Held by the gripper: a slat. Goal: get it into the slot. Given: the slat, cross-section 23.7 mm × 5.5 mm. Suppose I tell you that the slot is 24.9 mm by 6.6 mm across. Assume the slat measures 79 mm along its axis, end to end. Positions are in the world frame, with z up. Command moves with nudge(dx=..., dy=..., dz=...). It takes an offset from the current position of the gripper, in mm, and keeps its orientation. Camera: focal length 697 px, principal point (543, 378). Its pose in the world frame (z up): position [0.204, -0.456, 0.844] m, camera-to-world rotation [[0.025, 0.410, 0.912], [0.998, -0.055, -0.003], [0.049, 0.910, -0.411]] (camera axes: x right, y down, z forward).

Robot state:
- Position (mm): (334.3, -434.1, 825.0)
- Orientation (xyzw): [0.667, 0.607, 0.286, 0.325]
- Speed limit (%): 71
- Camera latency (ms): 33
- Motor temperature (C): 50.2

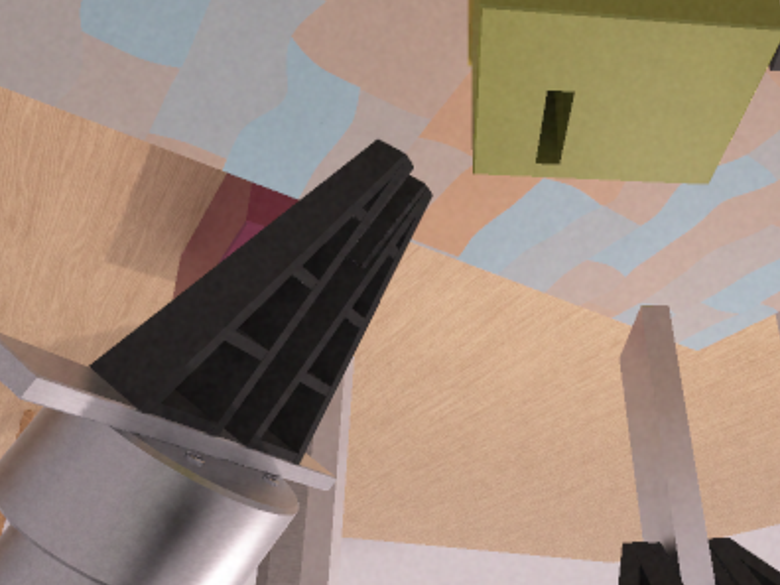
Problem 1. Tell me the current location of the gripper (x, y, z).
(334.3, -434.1, 825.0)
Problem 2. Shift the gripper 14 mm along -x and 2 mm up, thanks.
nudge(dx=-14.0, dy=0.0, dz=2.0)
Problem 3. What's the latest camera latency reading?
33 ms
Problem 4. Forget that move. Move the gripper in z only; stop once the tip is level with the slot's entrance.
nudge(dx=0.0, dy=0.0, dz=-61.9)
